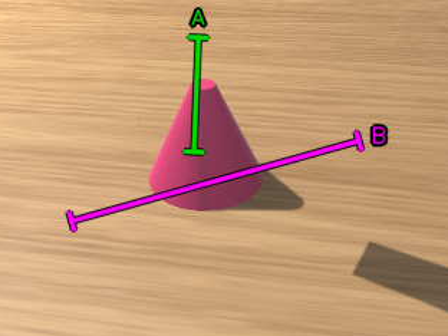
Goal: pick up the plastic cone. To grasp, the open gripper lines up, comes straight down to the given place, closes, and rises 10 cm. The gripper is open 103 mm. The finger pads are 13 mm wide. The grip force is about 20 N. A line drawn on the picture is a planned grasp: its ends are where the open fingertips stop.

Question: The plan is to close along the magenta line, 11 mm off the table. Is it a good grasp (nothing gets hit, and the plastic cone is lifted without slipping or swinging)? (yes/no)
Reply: no
